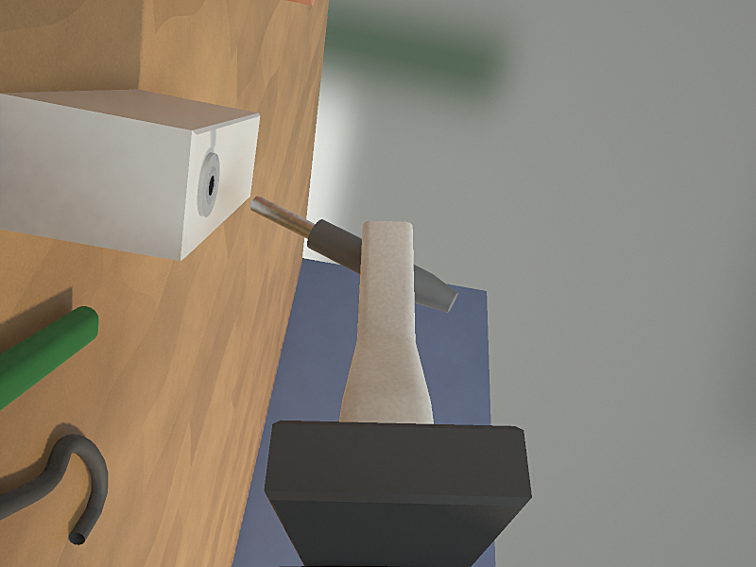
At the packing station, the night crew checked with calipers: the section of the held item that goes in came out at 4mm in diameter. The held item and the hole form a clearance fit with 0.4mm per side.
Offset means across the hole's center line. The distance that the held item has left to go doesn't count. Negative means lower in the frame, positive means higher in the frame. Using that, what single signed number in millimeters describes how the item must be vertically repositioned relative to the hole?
+2.1 mm
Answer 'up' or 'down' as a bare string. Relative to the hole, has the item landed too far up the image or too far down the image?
down
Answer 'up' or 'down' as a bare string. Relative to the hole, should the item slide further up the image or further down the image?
up
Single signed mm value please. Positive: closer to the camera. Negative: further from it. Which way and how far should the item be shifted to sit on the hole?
4.2
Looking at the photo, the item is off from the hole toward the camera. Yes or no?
No
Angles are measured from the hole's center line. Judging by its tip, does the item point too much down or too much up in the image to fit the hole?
up
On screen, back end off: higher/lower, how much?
Lower, 15°
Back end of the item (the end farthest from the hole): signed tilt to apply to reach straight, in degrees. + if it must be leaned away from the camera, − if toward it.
20°
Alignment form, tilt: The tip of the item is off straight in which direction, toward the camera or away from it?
The tip is off straight by 20° away from the camera.
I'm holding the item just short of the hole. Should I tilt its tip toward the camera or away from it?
Toward the camera.
